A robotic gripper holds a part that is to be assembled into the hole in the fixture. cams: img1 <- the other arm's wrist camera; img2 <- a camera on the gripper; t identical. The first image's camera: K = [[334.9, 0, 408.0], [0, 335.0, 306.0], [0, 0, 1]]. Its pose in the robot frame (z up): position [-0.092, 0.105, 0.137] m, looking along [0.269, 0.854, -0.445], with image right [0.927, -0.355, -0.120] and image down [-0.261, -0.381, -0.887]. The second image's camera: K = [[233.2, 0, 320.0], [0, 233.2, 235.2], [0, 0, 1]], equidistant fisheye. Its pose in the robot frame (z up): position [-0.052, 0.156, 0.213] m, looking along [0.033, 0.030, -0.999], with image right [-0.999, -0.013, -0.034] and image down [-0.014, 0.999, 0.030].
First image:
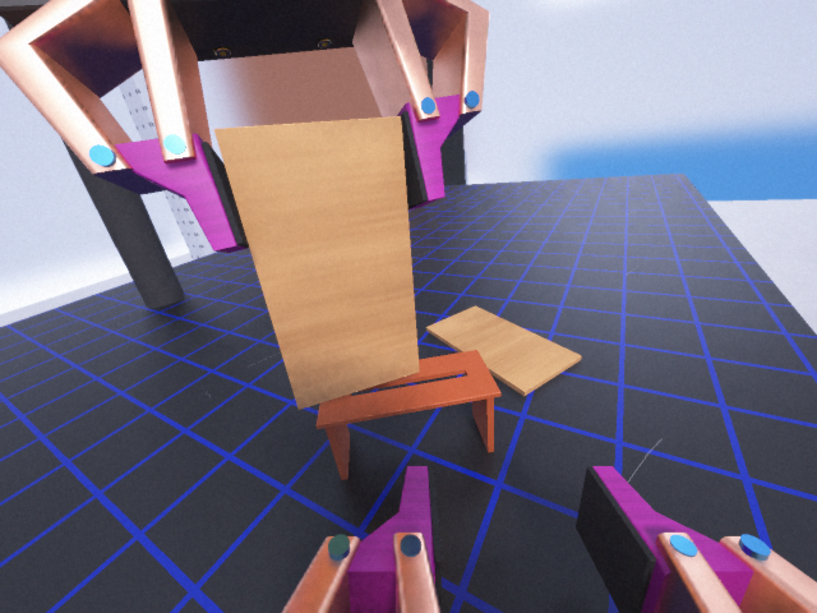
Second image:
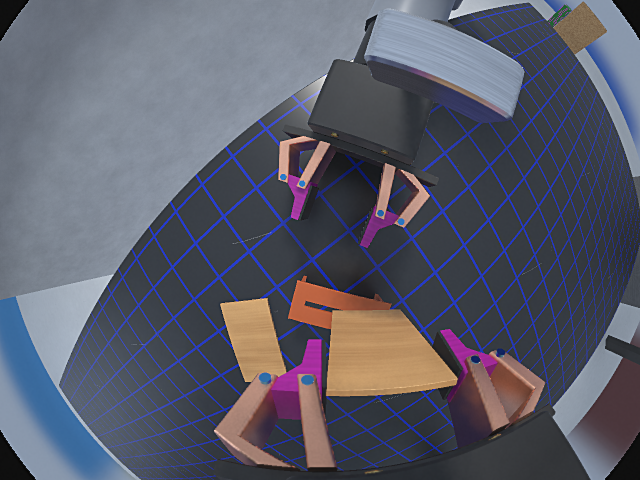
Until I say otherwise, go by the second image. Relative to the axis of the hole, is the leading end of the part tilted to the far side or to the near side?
far side
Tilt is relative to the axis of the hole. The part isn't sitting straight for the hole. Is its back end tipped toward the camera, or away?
Toward
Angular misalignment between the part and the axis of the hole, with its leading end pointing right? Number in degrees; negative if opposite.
1.6
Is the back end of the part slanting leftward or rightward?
It slants leftward.
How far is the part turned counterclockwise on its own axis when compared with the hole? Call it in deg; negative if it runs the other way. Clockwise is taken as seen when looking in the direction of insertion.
14.9
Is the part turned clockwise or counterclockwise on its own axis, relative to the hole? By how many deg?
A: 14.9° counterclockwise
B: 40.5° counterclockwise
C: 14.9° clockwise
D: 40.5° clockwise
A
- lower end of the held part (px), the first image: (361, 387)
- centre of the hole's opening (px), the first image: (409, 382)
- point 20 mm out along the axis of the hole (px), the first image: (403, 345)
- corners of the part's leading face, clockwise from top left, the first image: (297, 405), (416, 368), (419, 372), (298, 410)
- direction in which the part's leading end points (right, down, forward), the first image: [0.07, 0.88, 0.46]
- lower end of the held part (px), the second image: (366, 312)
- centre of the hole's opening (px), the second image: (337, 311)
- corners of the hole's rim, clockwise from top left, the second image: (305, 300), (370, 316), (368, 321), (304, 306)
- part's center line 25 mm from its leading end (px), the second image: (371, 324)
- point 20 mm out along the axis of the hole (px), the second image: (338, 321)
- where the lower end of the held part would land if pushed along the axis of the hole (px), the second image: (365, 308)
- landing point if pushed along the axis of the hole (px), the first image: (364, 401)
